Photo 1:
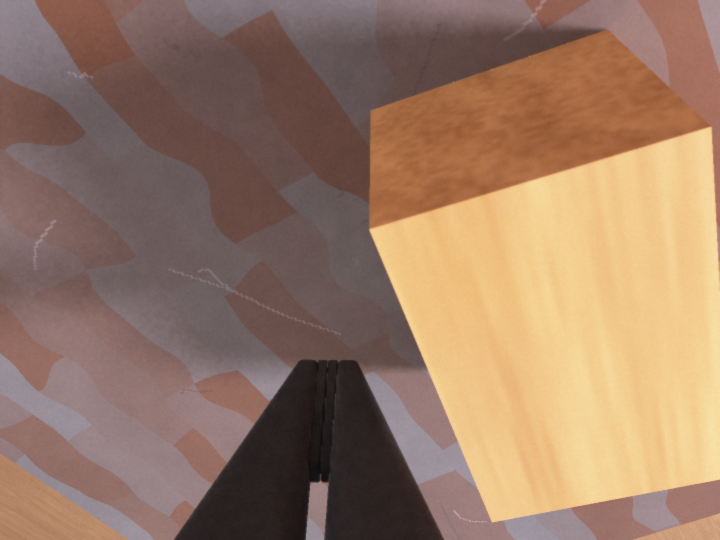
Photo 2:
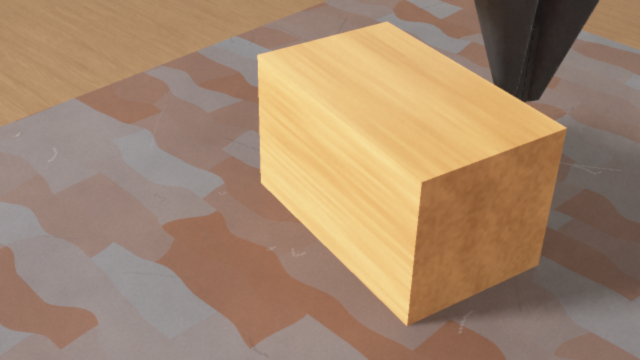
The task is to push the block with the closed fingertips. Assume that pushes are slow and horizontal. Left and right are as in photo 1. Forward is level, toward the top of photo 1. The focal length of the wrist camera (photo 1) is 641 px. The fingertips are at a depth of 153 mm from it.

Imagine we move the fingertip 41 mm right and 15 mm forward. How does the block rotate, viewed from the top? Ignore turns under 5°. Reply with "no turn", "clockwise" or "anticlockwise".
no turn

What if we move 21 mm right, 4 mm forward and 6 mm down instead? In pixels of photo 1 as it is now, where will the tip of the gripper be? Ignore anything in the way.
(415, 339)

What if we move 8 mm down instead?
(330, 346)
